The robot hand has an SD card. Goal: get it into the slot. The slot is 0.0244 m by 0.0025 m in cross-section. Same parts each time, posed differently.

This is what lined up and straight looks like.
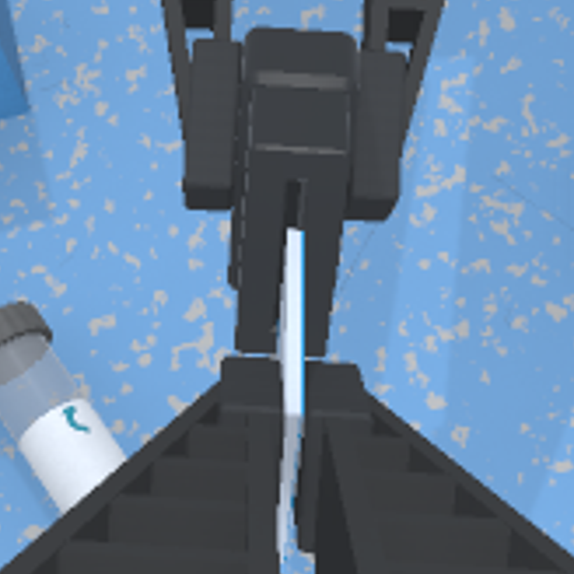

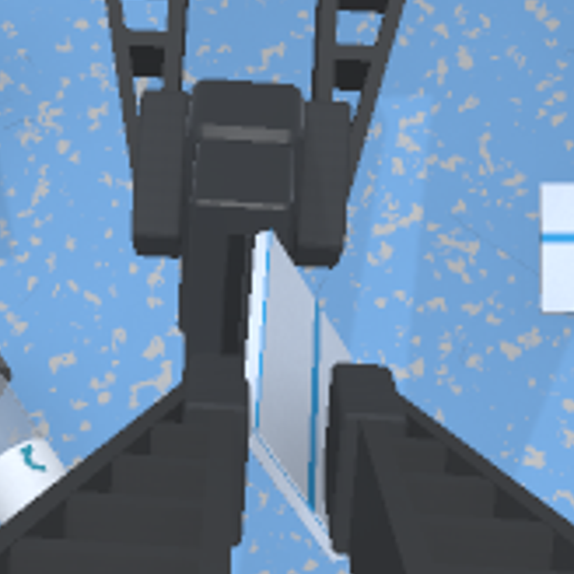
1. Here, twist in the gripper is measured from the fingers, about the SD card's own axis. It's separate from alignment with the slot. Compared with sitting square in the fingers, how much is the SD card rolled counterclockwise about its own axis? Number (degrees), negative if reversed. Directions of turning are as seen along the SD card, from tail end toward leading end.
29
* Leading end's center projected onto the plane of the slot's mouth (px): [305, 259]
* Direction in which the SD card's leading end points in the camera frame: [0.06, -0.69, 0.72]
